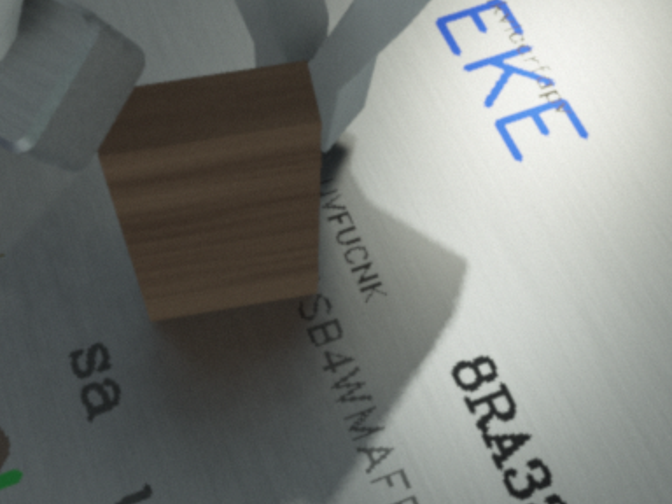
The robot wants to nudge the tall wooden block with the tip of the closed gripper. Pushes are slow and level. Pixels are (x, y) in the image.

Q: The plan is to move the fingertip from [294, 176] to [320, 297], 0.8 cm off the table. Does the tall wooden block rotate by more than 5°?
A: Yes.
